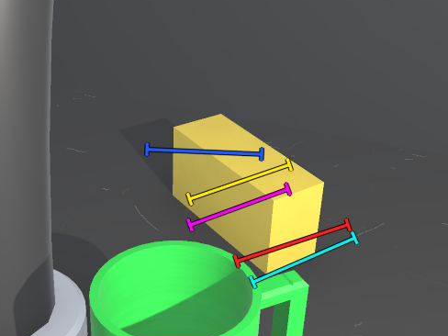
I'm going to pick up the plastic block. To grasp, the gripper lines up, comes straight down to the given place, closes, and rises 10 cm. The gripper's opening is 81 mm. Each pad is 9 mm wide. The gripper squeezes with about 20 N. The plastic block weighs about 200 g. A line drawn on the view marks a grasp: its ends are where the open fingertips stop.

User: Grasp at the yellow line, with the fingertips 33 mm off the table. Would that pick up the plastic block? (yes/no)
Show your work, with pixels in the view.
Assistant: Open fingertips: (189, 199) and (289, 164)
Way in: clear.
The fingers overlap it by 21 mm from their tips.
Width at the pads: 38 mm
Once gripped, the pads press on it head-on.
Weight: about 200 g
Center of mass: (242, 189), 1 mm horizontally from the middle of where it's gripped
The pads can hold that.
Answer: yes
